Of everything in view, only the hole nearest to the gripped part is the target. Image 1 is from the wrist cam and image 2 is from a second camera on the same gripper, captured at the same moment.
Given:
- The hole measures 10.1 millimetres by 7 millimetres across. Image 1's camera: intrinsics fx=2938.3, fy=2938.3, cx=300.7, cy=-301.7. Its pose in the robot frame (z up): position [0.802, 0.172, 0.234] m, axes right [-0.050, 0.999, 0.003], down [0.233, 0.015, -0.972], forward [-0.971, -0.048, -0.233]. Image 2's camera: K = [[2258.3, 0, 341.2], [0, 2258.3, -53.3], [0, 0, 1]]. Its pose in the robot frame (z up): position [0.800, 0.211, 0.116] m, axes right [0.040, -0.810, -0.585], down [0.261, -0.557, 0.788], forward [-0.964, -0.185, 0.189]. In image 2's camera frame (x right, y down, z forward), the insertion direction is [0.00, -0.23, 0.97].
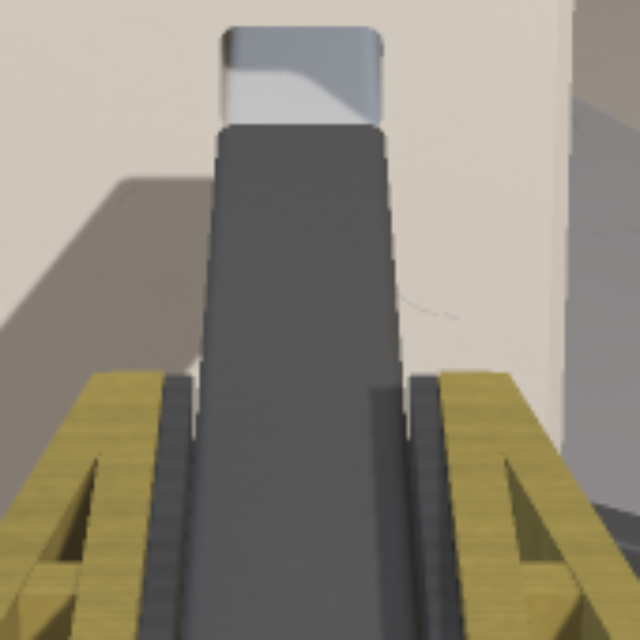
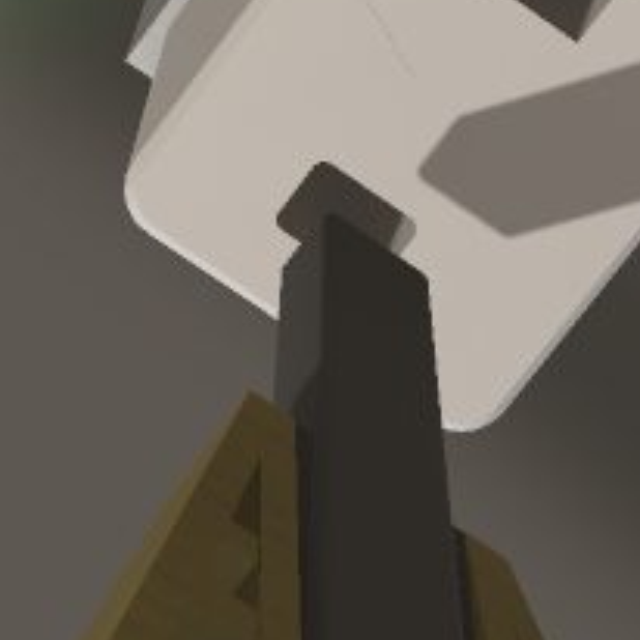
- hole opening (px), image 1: (301, 79)
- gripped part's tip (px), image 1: (301, 178)
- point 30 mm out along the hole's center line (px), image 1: (301, 284)
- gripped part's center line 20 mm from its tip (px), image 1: (301, 330)
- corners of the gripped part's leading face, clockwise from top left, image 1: (216, 124), (385, 124), (384, 230), (217, 230)
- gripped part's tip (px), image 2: (354, 277)
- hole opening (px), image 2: (346, 224)
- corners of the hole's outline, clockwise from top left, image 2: (320, 156), (422, 226), (371, 291), (270, 222)
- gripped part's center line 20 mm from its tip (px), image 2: (356, 390)
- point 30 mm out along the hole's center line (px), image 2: (347, 379)
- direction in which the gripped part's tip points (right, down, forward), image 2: [0.00, -0.23, 0.97]
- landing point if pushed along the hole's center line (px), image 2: (353, 215)
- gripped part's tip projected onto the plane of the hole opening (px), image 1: (301, 94)
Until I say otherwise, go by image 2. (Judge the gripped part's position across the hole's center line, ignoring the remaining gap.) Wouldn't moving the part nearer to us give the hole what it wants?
No
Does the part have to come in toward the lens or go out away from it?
out
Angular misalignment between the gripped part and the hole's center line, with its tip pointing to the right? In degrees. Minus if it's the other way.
0
